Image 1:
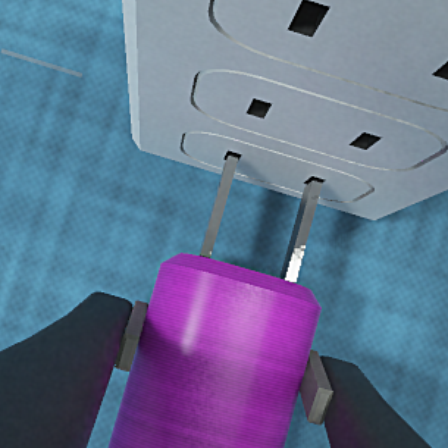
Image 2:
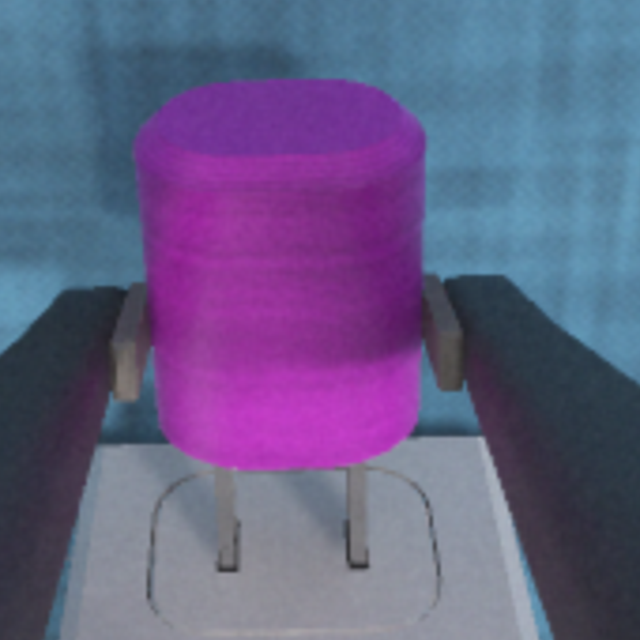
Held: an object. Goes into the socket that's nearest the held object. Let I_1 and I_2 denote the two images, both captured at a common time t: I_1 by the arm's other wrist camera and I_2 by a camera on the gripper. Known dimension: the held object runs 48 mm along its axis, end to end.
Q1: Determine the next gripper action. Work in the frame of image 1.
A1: It's lined up and straight, so push it straight in.
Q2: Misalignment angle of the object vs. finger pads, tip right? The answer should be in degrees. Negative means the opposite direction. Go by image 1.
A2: 0.0
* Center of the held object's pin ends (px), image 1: (273, 170)
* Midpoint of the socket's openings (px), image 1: (273, 169)
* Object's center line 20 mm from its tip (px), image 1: (236, 301)
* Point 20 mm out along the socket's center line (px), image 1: (236, 299)
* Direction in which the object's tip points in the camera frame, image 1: [0.27, -0.96, 0.08]
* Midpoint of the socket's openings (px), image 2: (292, 545)
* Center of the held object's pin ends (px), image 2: (292, 543)
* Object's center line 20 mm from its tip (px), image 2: (287, 382)
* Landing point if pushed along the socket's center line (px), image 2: (292, 545)
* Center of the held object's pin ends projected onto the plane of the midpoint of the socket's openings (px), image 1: (273, 169)
